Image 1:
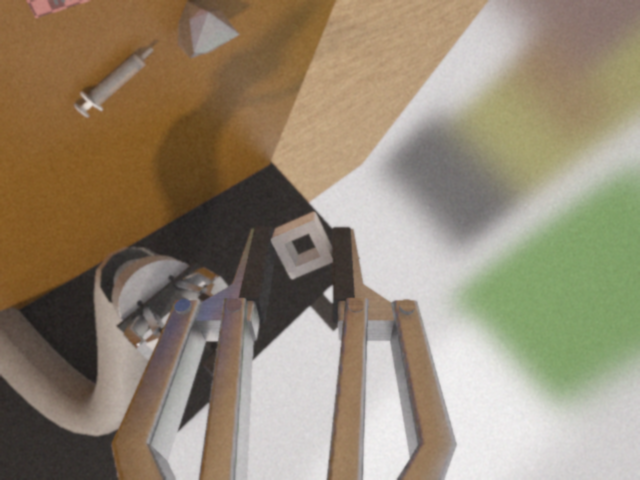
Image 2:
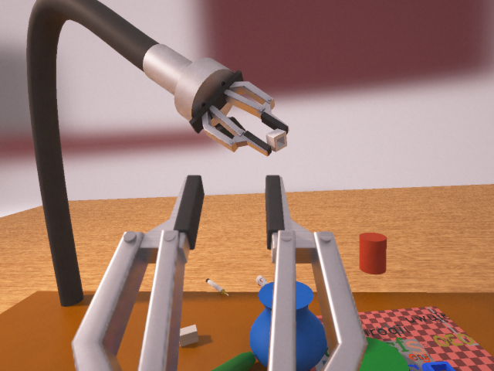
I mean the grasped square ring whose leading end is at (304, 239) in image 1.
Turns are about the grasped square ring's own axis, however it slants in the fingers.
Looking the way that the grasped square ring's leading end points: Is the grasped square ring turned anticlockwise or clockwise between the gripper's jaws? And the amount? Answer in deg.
Anticlockwise, 24°
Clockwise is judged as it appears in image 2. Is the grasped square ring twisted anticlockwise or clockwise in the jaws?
Clockwise
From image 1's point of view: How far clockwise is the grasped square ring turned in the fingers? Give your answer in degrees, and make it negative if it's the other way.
-24
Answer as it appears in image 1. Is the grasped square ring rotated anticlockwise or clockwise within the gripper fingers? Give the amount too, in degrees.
Anticlockwise, 24°
